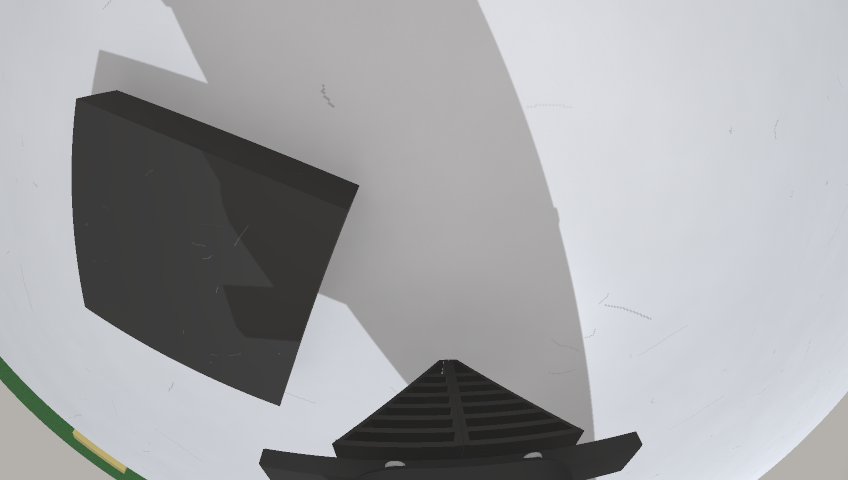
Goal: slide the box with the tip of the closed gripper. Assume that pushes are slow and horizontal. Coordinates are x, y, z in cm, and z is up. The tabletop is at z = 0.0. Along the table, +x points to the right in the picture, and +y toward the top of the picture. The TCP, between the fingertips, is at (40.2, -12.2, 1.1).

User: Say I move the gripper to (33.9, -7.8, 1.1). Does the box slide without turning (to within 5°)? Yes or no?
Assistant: No
